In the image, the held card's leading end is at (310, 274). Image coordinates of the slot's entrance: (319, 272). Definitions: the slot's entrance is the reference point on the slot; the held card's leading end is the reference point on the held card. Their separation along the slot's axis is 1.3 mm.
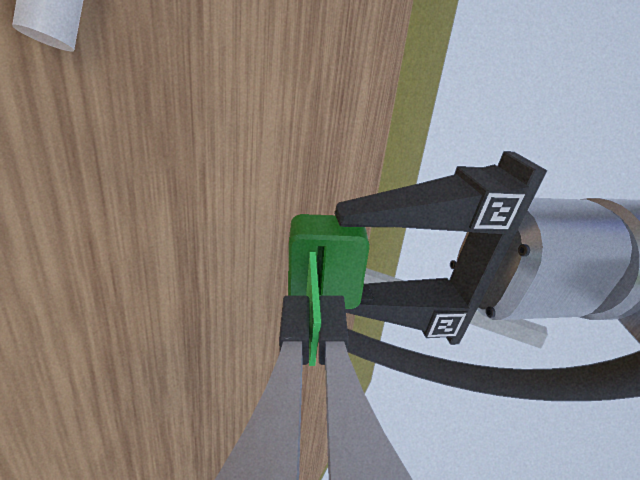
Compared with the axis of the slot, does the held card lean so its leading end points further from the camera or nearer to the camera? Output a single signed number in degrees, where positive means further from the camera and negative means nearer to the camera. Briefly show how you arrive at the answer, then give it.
Leading end at (310, 274)
30 mm back along its center line: (314, 340)
If it were straight, that would be at (309, 334)
The difference has a component of 6.4 px further from the camera
At about 2.11 px/mm, that's 6.4 / 2.11 = 3.0 mm
Its rear end leans asin(3.0 / 30) = 6° that way, so its leading end points nearer to the camera
So: -6

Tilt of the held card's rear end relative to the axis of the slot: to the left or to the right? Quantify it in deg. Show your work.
Leading end at (310, 274)
30 mm back along its center line: (314, 340)
If it were straight, that would be at (309, 334)
The difference has a component of 4.5 px to the right
At about 3.12 px/mm, that's 4.5 / 3.12 = 1.4 mm
Its rear end leans asin(1.4 / 30) = 3° that way, so its leading end points to the left
So: Right, 3°

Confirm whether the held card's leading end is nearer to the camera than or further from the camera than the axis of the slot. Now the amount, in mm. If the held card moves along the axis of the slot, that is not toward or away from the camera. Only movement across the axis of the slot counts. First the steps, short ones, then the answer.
Leading end at (310, 274), slot at (319, 272)
Gap along the axis ≈ 1.3 mm
Pushed straight in, it lands at (310, 272)
Its miss has a component of 0.4 px nearer to the camera
Scale that way ≈ 1.99 px/mm
Offset = 0.4 / 1.99 = 0.2 mm
So: Nearer, 0.2 mm
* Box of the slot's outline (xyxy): [314, 247, 324, 296]
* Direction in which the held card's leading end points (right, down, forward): [-0.05, -0.64, 0.77]
